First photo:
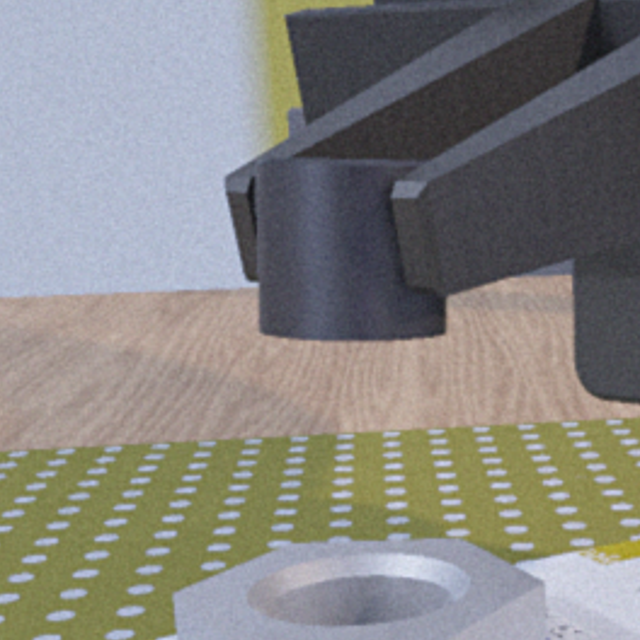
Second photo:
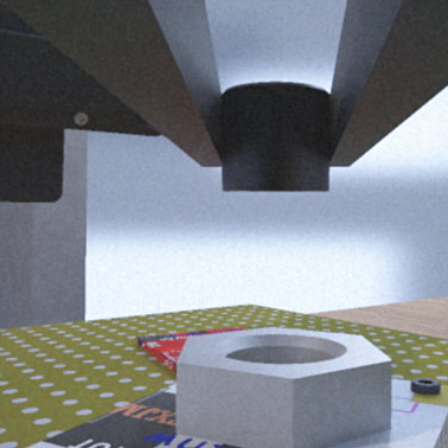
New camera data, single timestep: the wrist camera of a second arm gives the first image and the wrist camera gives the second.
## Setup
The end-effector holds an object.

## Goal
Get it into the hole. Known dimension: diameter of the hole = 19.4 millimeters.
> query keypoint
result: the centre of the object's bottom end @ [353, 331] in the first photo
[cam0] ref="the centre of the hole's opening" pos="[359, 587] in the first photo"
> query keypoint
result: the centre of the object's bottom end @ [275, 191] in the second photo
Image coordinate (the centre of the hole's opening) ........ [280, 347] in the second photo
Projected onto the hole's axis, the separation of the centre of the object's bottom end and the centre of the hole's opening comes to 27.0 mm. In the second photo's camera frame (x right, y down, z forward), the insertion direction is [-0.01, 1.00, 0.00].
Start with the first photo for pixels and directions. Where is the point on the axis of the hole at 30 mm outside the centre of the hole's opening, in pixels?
[341, 301]

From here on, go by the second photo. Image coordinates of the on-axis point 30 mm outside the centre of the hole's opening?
[282, 174]

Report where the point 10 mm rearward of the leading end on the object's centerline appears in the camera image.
[275, 132]

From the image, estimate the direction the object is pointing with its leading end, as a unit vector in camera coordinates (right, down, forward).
[0.00, 1.00, 0.07]

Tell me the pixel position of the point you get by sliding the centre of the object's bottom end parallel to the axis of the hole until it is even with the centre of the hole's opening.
[274, 347]

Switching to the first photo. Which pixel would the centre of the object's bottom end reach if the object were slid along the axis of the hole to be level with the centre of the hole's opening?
[369, 588]

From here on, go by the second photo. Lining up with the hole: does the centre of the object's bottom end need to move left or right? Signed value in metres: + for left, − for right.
-0.0011

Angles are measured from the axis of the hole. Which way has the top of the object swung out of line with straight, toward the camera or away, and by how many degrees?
Toward the camera, 4°

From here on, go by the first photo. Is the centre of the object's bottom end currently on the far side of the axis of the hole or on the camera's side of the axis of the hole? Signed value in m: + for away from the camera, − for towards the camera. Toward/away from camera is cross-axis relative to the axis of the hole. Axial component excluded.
-0.0005
